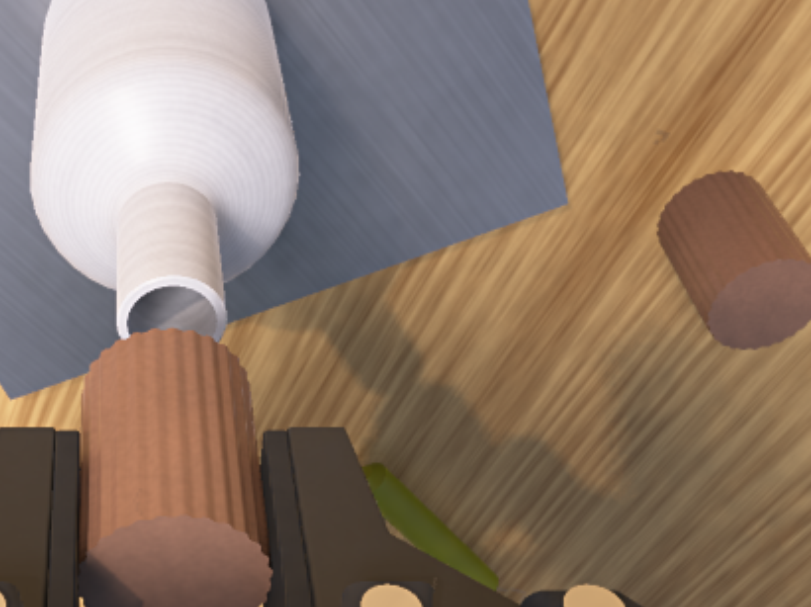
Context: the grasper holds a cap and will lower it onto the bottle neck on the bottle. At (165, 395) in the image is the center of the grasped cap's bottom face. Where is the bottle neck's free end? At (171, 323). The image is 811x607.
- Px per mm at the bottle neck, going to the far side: 7.6
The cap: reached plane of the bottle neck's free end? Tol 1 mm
No
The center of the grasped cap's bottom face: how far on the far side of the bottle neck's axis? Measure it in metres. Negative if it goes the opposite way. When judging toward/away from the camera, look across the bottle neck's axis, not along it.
-0.0004
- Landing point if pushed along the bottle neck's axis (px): (162, 320)
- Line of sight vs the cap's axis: 40 degrees
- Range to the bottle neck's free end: 13.0 cm
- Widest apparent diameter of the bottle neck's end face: 110 px
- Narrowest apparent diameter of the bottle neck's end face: 88 px
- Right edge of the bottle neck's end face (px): (227, 320)
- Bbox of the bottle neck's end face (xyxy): [117, 277, 226, 366]
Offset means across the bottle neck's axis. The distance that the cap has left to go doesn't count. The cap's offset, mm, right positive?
-1.0 mm
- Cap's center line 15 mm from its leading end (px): (170, 502)
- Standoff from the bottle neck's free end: 0.0123 m
